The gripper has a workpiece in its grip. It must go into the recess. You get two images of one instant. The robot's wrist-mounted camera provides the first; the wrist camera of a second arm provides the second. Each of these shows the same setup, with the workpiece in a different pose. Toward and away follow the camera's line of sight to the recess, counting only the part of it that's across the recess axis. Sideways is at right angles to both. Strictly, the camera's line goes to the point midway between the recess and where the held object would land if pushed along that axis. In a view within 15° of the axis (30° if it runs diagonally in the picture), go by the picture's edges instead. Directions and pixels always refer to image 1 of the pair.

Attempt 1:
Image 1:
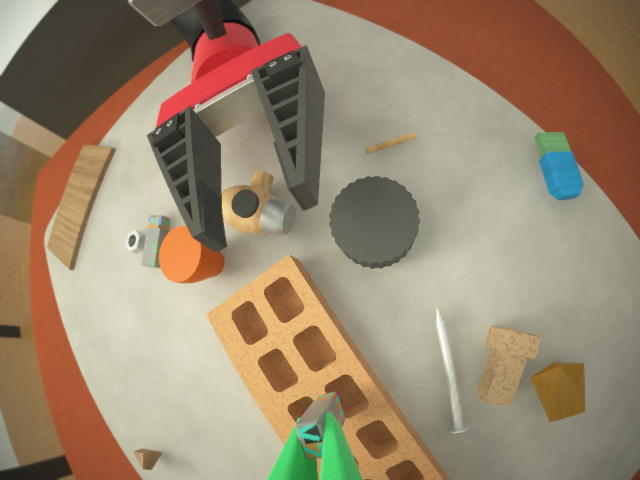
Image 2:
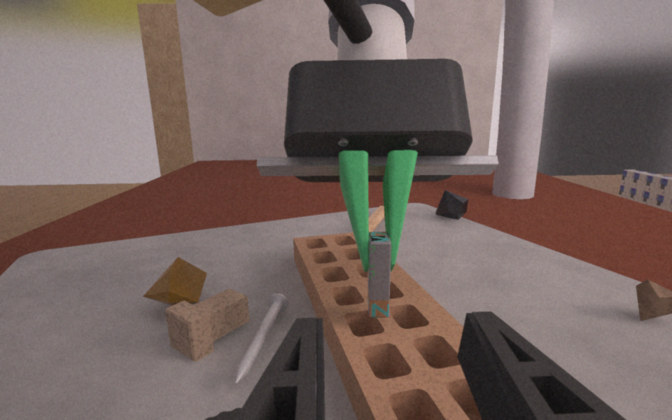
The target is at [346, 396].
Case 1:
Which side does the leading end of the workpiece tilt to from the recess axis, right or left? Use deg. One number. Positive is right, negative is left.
0.0
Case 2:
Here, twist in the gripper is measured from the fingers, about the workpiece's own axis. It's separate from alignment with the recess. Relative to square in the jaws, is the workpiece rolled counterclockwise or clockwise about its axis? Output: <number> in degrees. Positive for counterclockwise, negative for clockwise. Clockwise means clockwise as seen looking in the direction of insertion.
-0.4
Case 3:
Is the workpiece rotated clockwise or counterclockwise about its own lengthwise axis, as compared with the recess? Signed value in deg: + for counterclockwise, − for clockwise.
-16.7
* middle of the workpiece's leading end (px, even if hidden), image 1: [332, 407]
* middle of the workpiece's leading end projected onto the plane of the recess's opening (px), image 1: [334, 403]
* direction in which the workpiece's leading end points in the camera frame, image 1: [0.22, 0.21, 0.95]

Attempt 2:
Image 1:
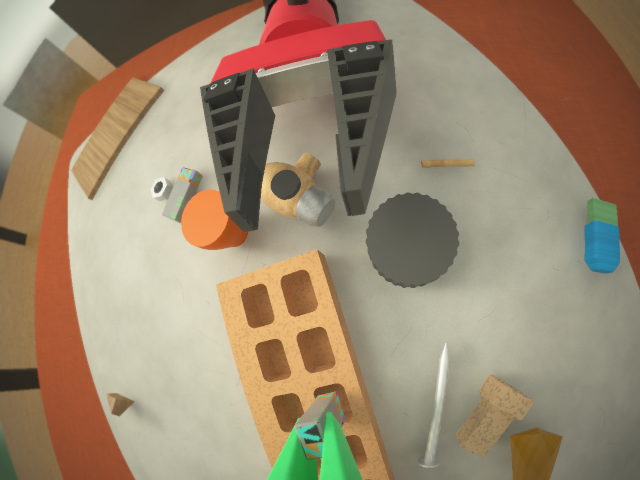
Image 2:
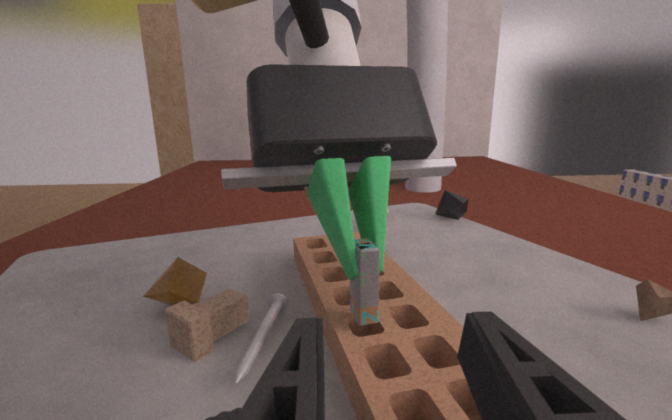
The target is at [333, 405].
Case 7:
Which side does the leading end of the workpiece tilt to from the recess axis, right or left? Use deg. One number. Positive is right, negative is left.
0.0
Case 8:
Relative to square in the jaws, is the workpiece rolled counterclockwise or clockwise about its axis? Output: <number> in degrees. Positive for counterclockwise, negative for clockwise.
0.0
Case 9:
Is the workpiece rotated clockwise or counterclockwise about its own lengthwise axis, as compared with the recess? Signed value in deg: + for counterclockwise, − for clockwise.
0.0
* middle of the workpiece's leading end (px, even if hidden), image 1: [332, 407]
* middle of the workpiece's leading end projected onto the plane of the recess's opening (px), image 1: [333, 405]
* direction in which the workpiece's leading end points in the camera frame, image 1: [0.22, 0.21, 0.95]

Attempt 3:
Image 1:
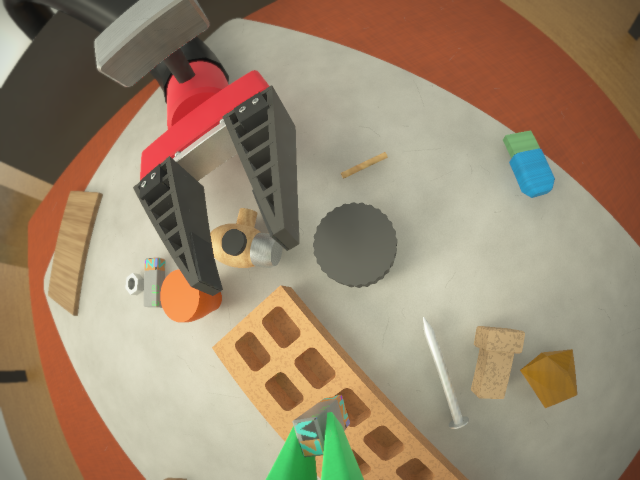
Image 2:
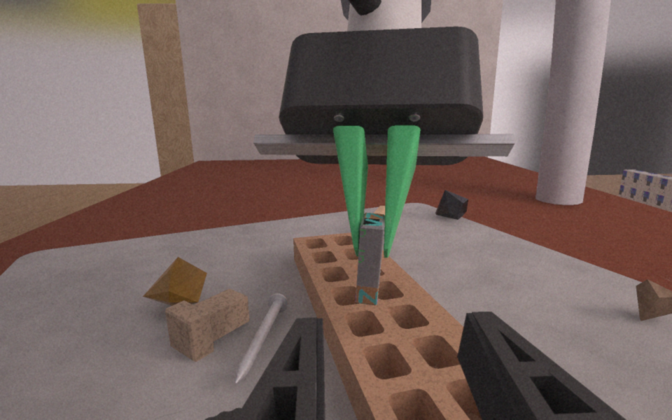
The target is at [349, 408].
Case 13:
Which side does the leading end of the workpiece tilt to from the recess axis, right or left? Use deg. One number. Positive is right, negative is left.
6.5
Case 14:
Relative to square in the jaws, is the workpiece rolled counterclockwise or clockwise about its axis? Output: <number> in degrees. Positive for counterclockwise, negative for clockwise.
-0.2
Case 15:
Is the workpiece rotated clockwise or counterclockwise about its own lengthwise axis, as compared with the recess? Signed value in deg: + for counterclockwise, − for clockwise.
-23.8
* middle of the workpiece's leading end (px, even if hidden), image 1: [336, 410]
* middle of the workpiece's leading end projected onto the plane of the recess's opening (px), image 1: [342, 399]
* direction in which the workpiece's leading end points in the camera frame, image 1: [0.31, 0.28, 0.91]

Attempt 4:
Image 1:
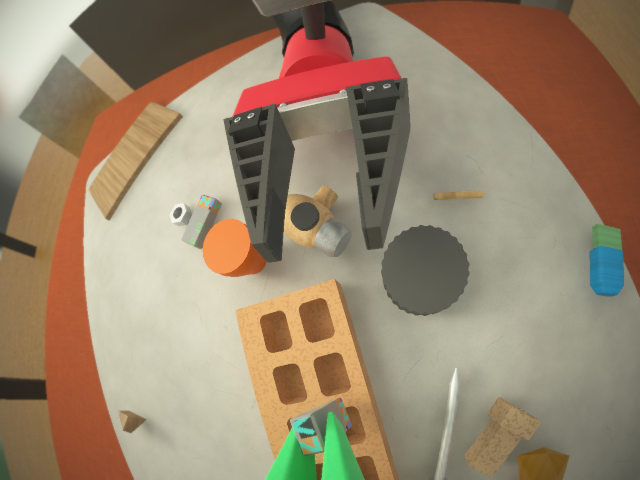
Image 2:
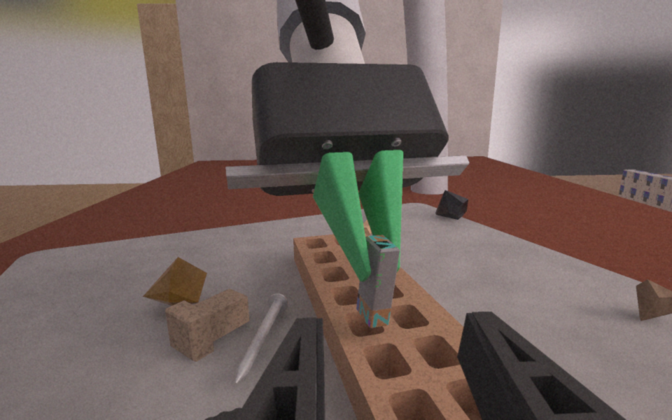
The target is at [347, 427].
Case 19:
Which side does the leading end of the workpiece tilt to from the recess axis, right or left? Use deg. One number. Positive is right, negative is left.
6.5
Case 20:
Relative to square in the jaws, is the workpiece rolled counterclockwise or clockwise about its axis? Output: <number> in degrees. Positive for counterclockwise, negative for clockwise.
5.5
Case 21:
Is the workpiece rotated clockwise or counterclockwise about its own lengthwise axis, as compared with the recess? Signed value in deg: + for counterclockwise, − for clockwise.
5.7
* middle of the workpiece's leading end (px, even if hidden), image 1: [337, 414]
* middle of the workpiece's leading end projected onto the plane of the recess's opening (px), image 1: [341, 409]
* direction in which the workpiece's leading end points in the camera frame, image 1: [0.34, 0.35, 0.87]
